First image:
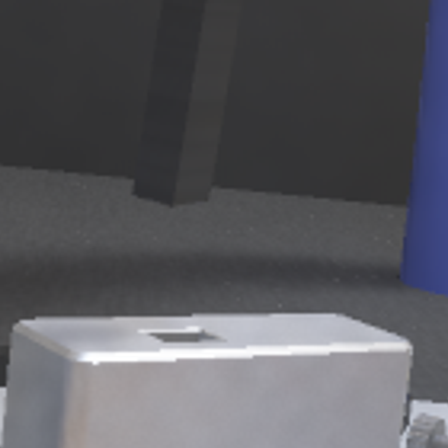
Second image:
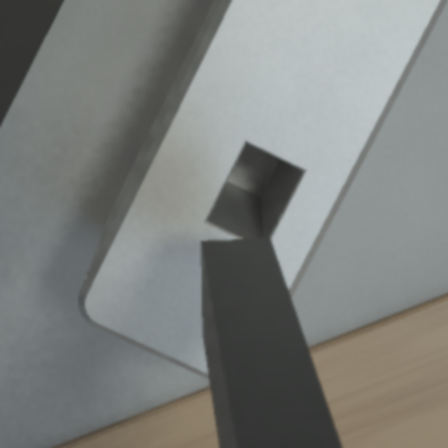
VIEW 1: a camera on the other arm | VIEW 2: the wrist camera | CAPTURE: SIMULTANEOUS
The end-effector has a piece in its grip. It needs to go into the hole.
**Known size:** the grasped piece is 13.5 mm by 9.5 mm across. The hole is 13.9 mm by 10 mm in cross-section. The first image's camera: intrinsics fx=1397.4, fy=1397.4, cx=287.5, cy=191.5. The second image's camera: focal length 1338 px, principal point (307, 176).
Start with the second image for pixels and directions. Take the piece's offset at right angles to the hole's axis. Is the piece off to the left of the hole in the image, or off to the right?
It's off to the left.

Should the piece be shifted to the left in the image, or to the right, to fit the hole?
It should be shifted to the right.

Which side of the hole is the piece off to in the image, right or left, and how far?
Left, 3.0 mm

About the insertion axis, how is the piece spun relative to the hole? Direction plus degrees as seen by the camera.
CCW 27°

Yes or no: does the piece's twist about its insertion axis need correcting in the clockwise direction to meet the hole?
Yes

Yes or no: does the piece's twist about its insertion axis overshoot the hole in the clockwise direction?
No

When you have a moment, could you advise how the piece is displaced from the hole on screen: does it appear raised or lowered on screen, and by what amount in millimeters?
Lowered, 5.8 mm

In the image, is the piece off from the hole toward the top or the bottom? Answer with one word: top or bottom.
bottom

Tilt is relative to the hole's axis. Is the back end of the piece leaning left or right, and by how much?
Right, 5°

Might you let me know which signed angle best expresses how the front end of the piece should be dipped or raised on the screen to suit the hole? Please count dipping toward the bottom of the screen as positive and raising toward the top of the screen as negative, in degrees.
+2°

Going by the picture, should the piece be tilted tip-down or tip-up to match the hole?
tip-down

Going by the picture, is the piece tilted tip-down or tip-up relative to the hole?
tip-up
